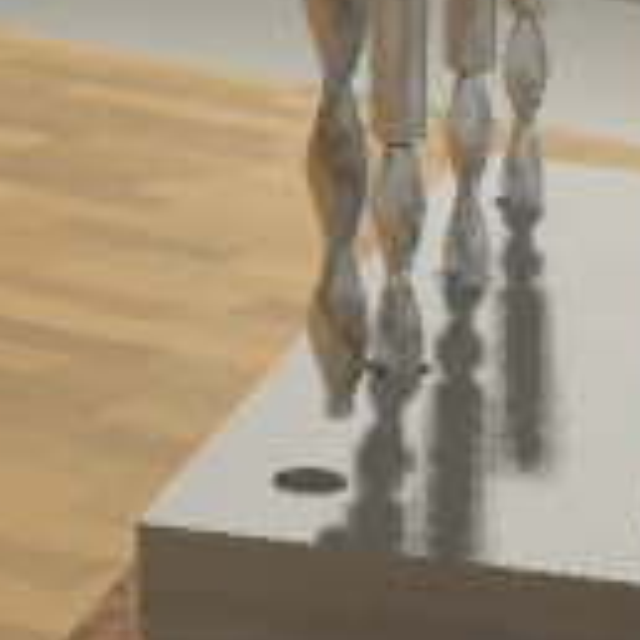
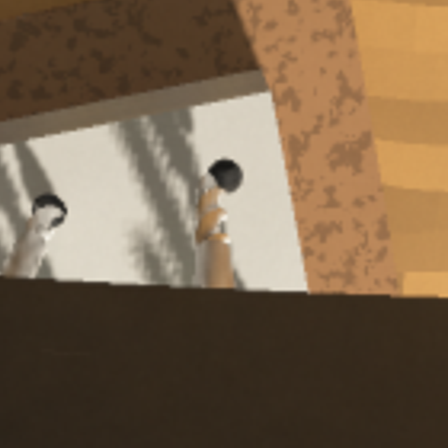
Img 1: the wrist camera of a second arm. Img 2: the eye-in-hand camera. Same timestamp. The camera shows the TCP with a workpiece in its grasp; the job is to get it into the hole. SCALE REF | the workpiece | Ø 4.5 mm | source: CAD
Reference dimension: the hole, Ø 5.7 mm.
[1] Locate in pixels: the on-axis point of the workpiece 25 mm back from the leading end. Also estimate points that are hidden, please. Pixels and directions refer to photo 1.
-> (337, 53)

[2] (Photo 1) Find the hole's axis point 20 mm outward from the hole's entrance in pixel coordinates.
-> (307, 209)

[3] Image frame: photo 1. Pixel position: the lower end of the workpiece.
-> (339, 411)

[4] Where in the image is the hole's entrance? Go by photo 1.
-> (310, 481)

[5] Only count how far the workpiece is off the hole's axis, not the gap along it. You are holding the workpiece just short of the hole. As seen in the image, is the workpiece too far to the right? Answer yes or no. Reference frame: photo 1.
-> Yes

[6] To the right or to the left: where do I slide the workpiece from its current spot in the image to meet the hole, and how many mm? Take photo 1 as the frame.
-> To the left, 2.1 mm

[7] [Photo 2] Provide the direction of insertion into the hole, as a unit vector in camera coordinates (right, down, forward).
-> [0.01, -0.22, 0.98]

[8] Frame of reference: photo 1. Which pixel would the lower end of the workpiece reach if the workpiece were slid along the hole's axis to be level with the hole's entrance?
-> (339, 486)

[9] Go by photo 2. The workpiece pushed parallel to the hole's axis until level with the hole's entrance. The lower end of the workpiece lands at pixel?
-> (210, 177)

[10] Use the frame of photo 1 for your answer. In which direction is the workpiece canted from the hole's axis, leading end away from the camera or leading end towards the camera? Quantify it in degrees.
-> 0.0 degrees

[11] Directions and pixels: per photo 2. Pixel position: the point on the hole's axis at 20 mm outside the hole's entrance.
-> (228, 210)

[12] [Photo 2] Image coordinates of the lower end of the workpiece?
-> (210, 186)

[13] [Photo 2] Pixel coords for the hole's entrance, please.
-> (224, 176)

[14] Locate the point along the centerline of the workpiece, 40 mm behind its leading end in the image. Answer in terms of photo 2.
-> (213, 271)
